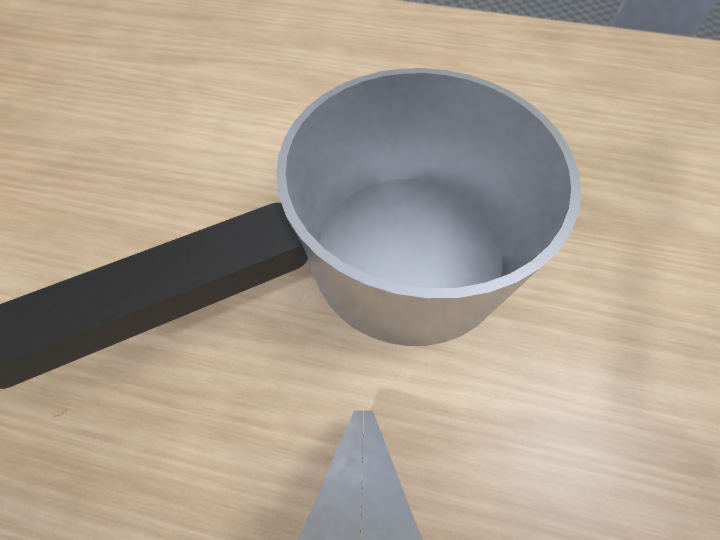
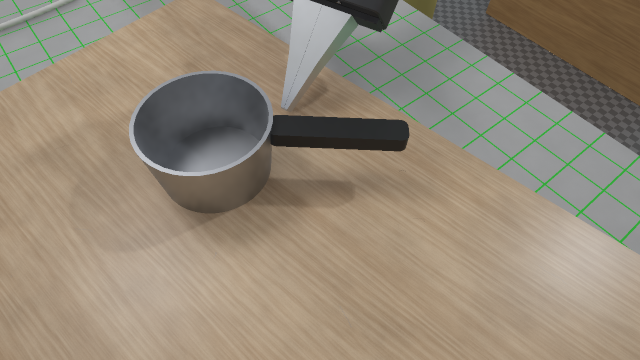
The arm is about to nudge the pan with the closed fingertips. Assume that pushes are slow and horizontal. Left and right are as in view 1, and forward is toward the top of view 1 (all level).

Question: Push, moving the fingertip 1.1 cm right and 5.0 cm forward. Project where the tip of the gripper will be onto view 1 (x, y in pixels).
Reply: [387, 305]

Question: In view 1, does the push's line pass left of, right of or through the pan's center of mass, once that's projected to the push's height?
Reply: Through it

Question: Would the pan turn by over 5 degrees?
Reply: No.

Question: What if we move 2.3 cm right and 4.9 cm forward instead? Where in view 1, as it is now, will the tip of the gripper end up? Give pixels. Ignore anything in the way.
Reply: [414, 307]

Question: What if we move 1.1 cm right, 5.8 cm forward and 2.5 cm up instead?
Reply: [389, 261]

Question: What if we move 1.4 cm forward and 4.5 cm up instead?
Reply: [363, 350]

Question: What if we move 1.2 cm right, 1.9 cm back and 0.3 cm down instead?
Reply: [394, 475]
